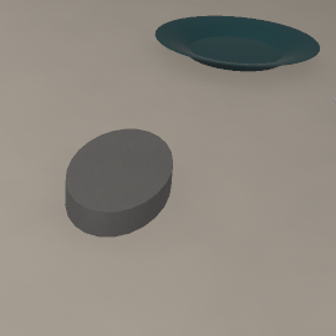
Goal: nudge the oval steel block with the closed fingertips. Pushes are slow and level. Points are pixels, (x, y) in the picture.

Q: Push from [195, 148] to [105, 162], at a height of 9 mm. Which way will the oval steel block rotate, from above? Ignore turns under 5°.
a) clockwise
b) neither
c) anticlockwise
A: c
